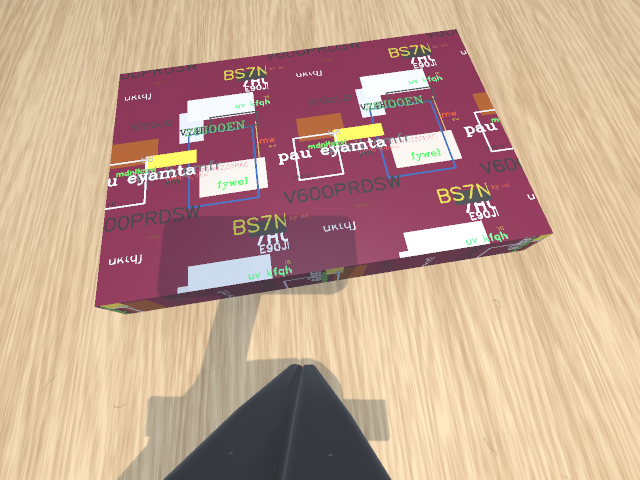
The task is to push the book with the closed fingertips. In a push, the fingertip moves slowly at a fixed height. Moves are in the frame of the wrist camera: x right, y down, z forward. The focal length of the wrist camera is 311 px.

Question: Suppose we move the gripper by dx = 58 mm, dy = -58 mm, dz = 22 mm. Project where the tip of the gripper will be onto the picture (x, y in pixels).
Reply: [430, 225]

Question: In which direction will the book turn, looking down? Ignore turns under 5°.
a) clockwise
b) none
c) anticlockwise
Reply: c
